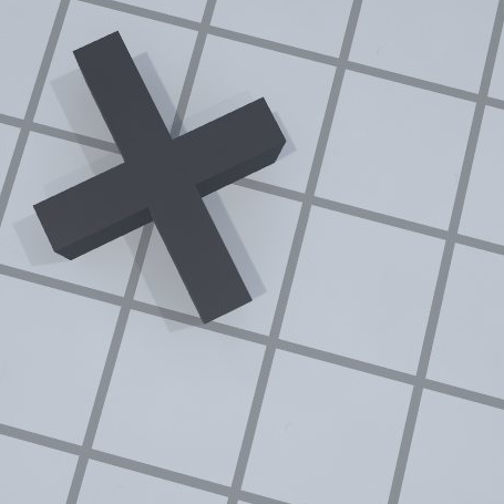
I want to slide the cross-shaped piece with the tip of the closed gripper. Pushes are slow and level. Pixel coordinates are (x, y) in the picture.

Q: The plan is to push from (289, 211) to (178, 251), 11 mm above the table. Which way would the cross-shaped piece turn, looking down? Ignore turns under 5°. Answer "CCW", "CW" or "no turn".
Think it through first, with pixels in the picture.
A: In the picture, it goes mostly left.
The center of mass is at (162, 182).
The push's line passes below the center of mass.
Pushing left, below the center of mass, turns it clockwise.
Answer: CW
